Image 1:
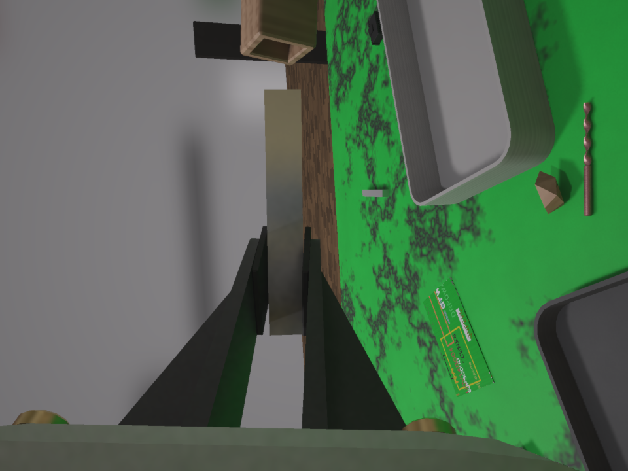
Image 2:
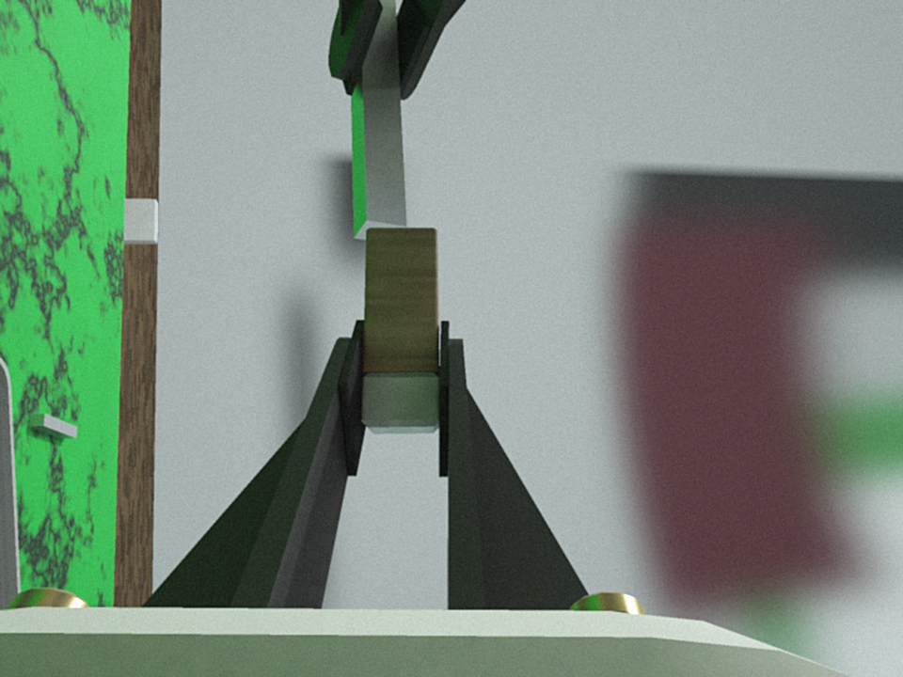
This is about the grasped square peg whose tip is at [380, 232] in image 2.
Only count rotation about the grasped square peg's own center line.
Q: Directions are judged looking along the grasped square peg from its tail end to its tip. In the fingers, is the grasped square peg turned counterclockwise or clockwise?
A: Clockwise
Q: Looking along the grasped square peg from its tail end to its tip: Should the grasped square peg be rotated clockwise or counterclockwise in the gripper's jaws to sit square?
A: Counterclockwise
